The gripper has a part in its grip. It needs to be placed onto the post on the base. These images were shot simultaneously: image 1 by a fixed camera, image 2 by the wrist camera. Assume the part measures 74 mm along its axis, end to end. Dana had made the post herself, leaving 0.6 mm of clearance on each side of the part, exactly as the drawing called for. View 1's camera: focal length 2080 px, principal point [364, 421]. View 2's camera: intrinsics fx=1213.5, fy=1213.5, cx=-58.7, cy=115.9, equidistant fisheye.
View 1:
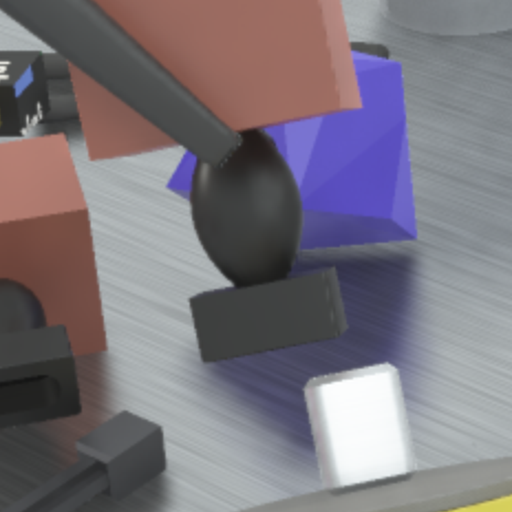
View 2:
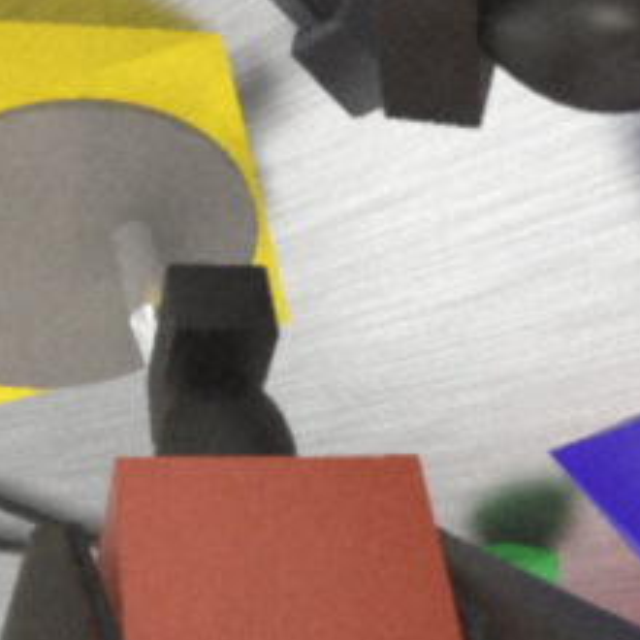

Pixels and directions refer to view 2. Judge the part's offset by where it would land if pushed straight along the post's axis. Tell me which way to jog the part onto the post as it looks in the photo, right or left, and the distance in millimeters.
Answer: Left, 7 millimeters
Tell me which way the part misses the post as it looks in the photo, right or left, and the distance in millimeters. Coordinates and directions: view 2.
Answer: Right, 7 millimeters
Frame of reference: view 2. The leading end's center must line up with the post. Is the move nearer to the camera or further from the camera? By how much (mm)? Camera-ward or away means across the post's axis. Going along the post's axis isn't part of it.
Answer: 11 mm further
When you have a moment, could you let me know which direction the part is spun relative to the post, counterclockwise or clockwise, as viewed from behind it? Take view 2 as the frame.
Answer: Clockwise
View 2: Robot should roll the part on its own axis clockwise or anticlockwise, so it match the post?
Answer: anticlockwise
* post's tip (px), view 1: [349, 370]
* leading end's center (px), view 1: [276, 346]
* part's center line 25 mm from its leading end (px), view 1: [246, 207]
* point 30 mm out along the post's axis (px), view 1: [315, 201]
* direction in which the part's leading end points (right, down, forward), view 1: [0.20, 0.97, 0.13]
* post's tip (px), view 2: [160, 349]
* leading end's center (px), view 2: [204, 325]
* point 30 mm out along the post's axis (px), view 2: [195, 517]
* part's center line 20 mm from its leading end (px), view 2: [219, 441]
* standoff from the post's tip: 7 mm
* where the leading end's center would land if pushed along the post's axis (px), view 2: [195, 290]
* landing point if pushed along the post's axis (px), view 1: [283, 383]
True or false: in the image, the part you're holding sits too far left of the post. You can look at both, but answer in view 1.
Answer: True
